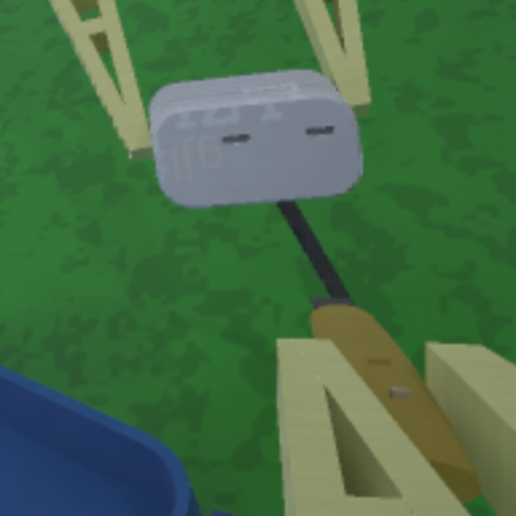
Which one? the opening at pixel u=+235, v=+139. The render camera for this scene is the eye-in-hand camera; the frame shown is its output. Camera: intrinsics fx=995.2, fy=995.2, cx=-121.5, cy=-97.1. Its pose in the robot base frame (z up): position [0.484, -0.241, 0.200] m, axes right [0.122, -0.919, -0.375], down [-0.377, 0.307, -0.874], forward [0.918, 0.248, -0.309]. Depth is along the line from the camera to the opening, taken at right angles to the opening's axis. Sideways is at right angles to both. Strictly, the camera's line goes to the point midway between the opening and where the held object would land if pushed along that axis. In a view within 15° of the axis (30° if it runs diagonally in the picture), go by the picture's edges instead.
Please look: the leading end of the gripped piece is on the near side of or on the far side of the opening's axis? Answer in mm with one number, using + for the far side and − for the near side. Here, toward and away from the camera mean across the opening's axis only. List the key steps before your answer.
Tip at (330, 300), opening at (235, 139)
Gap along the axis ≈ 69.3 mm
Pushed straight in, it lands at (246, 107)
Its miss has a component of 27.1 px to the near side
Scale that way ≈ 5.71 px/mm
Offset = 27.1 / 5.71 = 4.7 mm
So: -4.7

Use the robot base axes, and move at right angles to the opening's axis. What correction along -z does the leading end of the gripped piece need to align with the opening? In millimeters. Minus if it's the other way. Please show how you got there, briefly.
Move right ≈ -3.7 mm, along [0.02, -1.00, 0.05]
Move to the far side ≈ 4.8 mm, along [-0.30, -0.05, -0.95]
z: -3.7 × 0.05 + 4.8 × -0.95 = -4.7 mm
So: +4.7

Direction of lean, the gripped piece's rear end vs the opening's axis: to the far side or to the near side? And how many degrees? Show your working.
Tip at (330, 300)
20 mm back along its center line: (381, 389)
If it were straight, that would be at (378, 411)
The difference has a component of 21.1 px to the near side
At about 11.39 px/mm, that's 21.1 / 11.39 = 1.9 mm
Its rear end leans asin(1.9 / 20) = 5° that way, so its tip points to the far side
So: 5° to the near side

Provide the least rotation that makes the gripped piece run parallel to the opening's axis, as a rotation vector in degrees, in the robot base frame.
[-1, -5, -2]

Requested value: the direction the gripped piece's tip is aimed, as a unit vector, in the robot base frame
[0.92, 0.04, -0.39]

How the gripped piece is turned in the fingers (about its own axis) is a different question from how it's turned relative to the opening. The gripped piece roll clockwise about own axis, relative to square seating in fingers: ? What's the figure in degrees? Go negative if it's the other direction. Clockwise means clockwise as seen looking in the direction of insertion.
0
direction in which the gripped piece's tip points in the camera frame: [0.22, 0.00, 0.98]
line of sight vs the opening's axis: 19°
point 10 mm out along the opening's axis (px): (242, 159)
